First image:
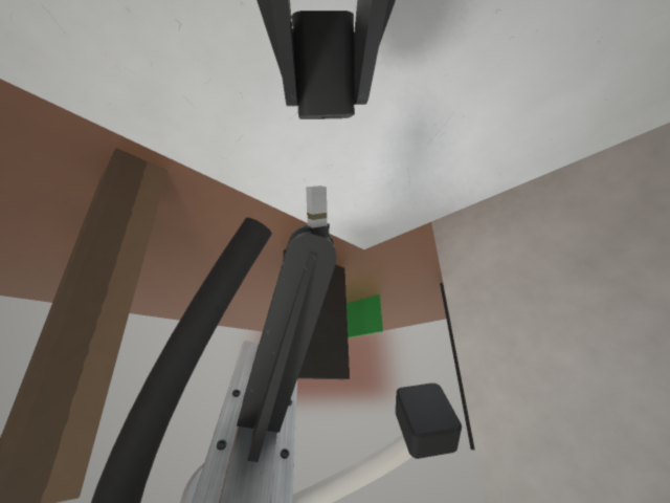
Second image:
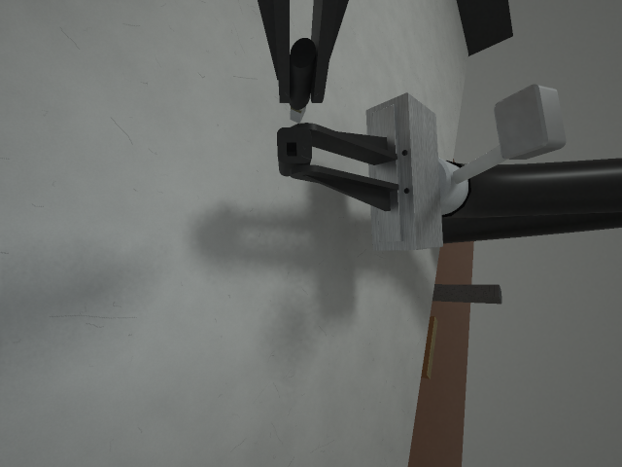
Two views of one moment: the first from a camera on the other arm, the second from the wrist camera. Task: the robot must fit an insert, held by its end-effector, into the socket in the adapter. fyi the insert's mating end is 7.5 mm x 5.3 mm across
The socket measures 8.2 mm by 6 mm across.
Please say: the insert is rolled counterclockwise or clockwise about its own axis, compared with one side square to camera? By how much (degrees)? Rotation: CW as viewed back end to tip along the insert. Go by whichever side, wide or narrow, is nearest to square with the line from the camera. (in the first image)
Unclear from this view: probably between 44° clockwise and 15° clockwise. A closer look or another angle would help.
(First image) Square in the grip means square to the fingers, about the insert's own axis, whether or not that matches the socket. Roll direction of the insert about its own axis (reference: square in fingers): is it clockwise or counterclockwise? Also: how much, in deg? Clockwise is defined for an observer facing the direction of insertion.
Clockwise, 25°
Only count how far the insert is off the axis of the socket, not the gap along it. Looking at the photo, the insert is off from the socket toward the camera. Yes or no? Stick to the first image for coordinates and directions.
Yes
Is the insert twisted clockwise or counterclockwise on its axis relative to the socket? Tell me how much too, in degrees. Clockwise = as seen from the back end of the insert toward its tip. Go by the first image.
Clockwise, 25°
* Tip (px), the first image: (316, 186)
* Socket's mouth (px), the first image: (331, 117)
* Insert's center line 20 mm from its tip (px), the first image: (317, 231)
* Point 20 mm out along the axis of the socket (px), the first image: (332, 167)
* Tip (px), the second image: (297, 115)
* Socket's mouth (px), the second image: (291, 149)
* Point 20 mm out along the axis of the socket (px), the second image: (292, 136)
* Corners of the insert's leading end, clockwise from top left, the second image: (295, 106), (305, 111), (299, 124), (290, 119)
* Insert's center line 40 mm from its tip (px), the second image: (302, 63)
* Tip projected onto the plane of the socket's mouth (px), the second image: (296, 136)
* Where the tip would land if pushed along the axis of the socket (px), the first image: (312, 117)
